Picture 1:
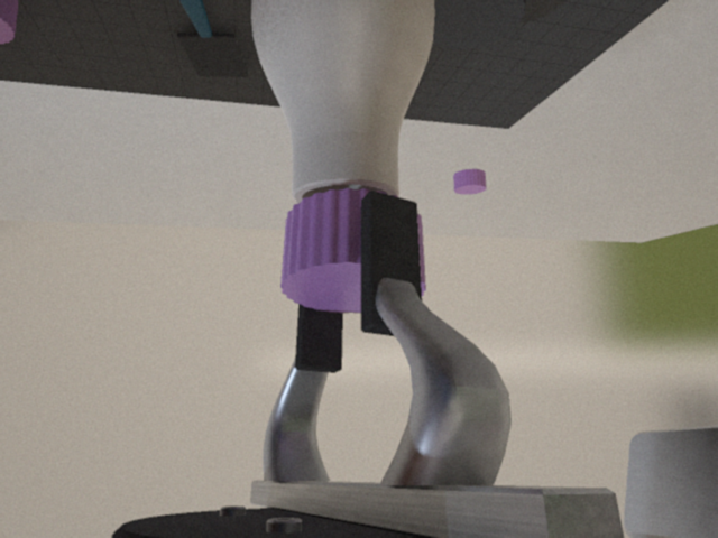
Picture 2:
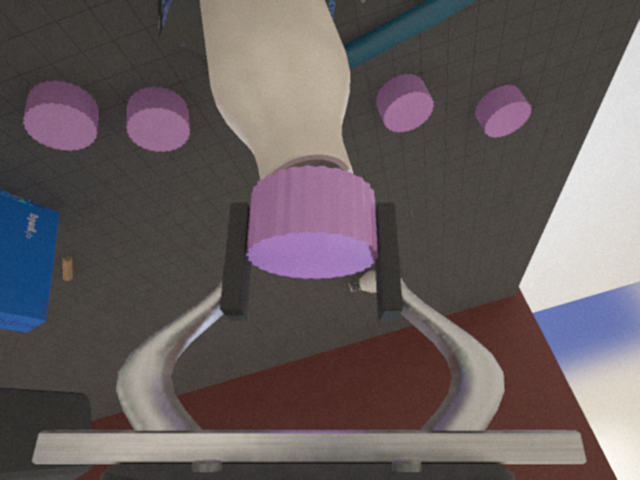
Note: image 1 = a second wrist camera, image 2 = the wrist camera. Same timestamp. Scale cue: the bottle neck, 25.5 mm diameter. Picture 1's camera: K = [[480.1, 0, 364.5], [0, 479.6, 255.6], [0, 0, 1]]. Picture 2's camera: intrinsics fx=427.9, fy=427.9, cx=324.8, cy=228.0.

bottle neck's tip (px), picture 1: [345, 198]
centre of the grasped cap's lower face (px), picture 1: [354, 225]
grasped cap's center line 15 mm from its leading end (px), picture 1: [353, 283]
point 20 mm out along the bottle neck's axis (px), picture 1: [347, 281]
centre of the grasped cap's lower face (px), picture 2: [313, 199]
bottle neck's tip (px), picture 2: [308, 185]
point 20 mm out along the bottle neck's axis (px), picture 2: [324, 246]
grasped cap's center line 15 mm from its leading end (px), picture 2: [312, 251]
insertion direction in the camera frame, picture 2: [-0.22, -0.82, 0.52]
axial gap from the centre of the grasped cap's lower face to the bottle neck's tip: 6.4 mm
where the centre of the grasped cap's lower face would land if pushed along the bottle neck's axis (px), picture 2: [308, 180]
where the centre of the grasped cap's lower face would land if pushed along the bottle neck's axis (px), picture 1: [353, 199]
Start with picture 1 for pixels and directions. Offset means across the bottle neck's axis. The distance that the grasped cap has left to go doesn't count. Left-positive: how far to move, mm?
1.9 mm
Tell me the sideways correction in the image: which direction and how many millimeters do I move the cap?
Left, 1.9 mm
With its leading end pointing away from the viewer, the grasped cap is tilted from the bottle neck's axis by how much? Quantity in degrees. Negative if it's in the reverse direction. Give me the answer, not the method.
+15
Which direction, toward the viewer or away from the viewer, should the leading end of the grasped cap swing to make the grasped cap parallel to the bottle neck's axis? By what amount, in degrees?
toward, 15°
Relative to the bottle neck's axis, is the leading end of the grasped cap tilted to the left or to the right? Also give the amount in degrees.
right, 1°
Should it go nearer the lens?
Yes
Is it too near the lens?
No
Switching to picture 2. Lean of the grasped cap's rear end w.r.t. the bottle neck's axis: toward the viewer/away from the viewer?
away
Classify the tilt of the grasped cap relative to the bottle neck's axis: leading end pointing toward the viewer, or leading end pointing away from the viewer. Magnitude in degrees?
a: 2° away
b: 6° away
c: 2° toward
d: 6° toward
d
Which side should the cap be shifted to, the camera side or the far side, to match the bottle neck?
The far side, 2.1 mm.
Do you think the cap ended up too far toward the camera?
Yes
